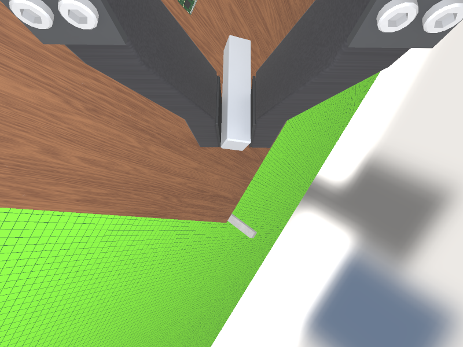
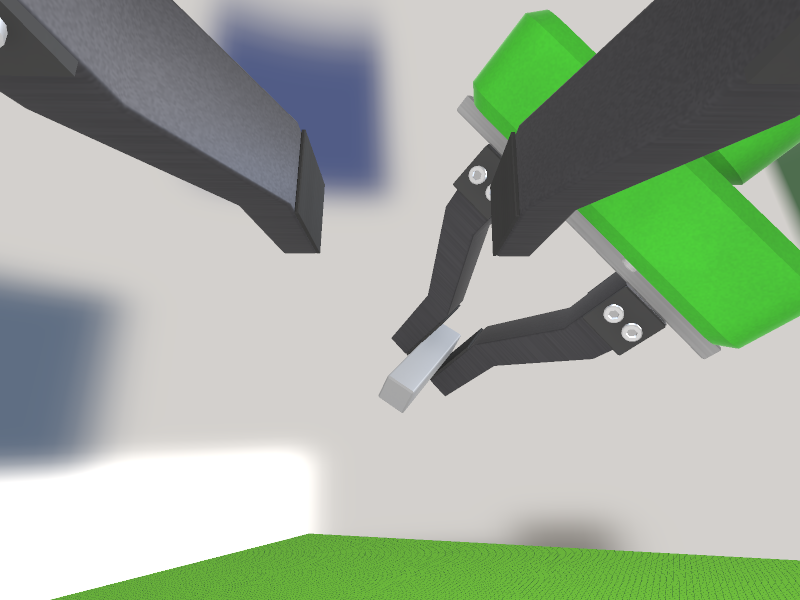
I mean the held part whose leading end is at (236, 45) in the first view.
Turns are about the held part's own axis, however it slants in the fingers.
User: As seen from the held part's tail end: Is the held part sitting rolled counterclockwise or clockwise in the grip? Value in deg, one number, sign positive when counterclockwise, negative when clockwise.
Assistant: -18
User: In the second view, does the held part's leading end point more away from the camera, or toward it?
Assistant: toward
